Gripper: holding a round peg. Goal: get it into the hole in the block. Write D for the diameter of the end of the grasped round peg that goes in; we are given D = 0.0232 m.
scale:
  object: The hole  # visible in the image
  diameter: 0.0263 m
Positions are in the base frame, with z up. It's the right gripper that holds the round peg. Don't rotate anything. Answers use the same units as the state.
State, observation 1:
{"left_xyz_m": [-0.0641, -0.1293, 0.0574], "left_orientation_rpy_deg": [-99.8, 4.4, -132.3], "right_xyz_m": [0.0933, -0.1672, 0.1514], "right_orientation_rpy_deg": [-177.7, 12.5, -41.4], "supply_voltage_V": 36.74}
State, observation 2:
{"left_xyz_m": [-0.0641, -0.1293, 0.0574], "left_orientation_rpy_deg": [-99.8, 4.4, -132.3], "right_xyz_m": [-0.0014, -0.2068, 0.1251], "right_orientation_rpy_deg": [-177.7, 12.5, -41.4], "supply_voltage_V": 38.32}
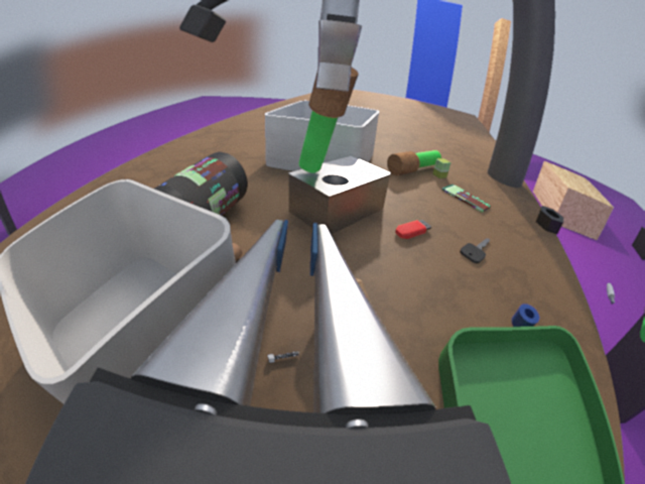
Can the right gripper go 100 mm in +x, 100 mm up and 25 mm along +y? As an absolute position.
[0.0986, -0.1818, 0.2251]
